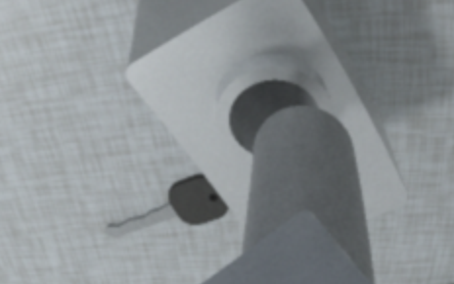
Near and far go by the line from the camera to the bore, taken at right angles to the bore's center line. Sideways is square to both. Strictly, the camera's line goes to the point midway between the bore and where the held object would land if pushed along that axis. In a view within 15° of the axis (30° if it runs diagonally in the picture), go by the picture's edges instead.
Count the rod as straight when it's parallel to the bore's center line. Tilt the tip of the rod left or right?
Left

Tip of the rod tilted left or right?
Right

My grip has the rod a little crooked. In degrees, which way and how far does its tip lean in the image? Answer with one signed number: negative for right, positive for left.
-4°

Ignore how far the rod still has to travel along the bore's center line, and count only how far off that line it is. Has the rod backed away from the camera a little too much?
No

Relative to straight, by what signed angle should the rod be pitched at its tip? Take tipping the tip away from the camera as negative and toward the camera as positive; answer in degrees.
+10°

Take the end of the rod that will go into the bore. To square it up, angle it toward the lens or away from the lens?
Toward the lens

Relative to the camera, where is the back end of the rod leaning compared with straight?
Toward the camera

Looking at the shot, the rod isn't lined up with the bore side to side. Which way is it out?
Right

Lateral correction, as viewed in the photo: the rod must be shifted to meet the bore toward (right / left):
Left

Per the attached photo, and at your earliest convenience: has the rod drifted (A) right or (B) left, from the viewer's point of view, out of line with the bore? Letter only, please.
A
